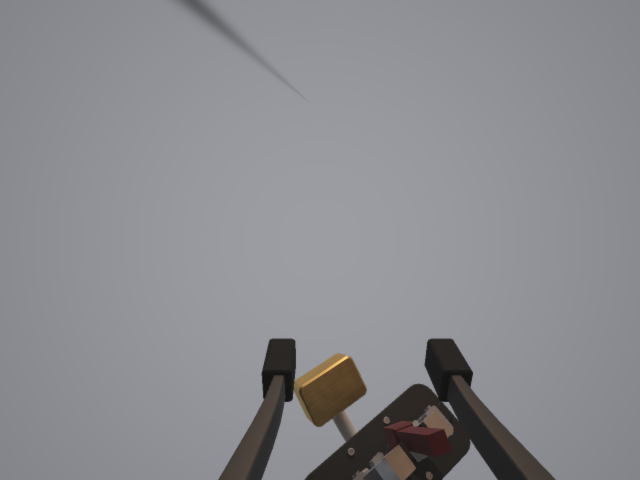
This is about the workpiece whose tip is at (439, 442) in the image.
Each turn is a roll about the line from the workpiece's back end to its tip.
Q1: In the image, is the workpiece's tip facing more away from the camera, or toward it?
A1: toward
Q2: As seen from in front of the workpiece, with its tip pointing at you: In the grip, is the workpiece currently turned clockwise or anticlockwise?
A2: clockwise
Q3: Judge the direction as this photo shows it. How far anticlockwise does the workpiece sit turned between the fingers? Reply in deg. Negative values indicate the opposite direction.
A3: -19
